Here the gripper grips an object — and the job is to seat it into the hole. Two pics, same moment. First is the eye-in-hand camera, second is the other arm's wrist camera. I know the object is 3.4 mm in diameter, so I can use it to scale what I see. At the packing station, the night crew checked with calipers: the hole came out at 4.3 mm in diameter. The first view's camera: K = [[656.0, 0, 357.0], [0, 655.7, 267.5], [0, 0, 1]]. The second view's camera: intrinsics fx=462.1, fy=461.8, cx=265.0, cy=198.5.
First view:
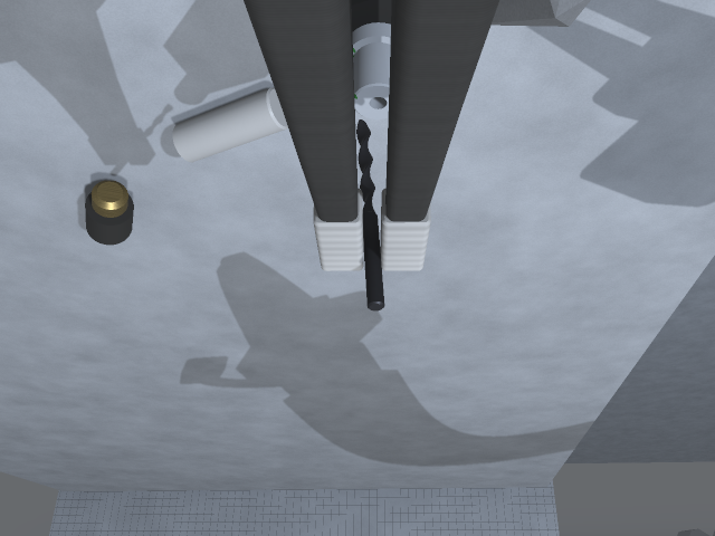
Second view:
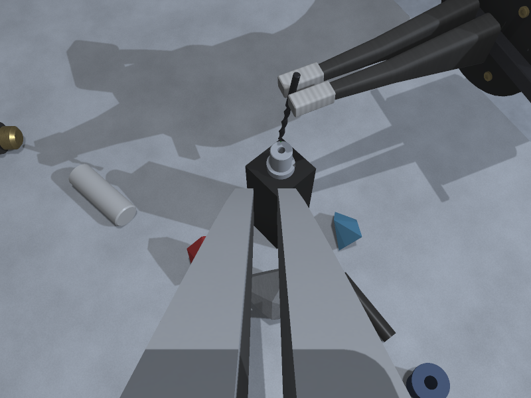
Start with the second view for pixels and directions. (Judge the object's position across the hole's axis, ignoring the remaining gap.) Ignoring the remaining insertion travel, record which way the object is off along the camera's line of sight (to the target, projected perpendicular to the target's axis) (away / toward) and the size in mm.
Away, 3.5 mm
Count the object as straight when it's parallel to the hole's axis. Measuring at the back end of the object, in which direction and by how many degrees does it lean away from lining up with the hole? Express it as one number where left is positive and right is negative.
-7°
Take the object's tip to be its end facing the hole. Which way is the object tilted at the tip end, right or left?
Left
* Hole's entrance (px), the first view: (378, 103)
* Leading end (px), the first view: (363, 124)
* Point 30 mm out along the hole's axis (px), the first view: (378, 206)
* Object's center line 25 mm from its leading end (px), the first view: (368, 204)
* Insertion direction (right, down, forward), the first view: [0.01, -0.88, 0.47]
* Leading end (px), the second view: (280, 137)
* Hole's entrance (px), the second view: (281, 150)
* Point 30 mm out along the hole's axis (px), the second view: (282, 117)
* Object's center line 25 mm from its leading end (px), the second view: (287, 109)
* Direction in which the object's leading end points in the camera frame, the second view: [-0.12, 0.44, 0.89]
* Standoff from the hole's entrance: 7.1 mm
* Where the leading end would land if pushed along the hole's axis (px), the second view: (279, 144)
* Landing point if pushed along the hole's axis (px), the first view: (363, 101)
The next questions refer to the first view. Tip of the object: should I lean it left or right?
Right.
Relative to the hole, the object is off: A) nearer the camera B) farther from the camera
A
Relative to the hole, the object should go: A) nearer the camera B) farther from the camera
B
